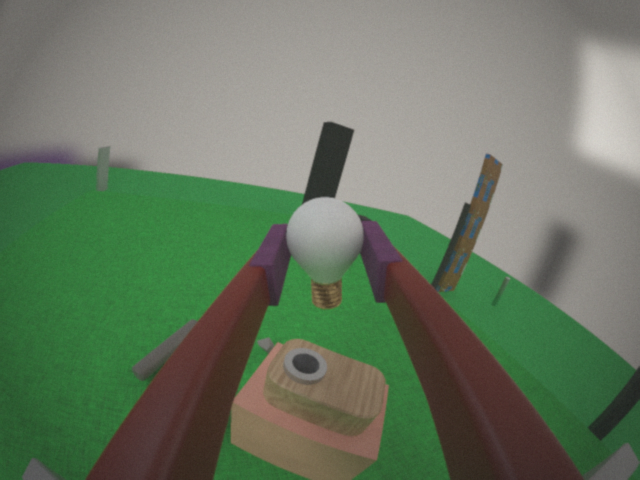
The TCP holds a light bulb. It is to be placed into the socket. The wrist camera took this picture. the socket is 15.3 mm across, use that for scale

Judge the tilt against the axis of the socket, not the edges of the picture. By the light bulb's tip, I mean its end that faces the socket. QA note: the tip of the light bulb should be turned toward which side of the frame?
Left

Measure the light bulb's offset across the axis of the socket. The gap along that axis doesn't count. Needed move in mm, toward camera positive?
3 mm

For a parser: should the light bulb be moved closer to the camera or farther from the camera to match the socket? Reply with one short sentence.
It should be moved closer to the camera.

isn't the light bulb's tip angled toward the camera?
no

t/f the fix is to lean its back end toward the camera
false
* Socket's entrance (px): (306, 363)
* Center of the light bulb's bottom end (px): (327, 301)
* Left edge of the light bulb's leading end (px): (312, 299)
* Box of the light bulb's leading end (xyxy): [312, 293, 341, 309]
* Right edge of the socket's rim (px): (319, 367)
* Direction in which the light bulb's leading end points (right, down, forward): [0.04, 0.93, 0.37]
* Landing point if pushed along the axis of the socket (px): (306, 359)
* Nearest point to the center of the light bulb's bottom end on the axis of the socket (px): (326, 304)
